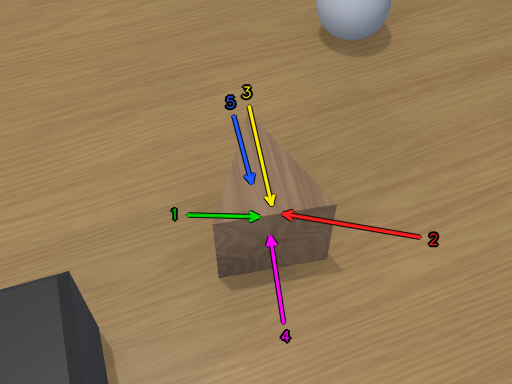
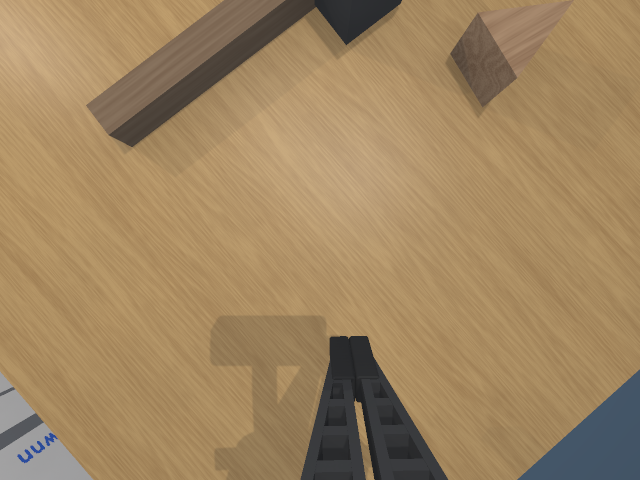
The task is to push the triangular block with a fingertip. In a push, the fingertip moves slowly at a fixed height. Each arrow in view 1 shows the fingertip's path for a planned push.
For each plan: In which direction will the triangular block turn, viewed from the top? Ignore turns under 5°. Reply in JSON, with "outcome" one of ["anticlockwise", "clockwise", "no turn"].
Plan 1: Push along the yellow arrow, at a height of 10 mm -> {"outcome": "anticlockwise"}
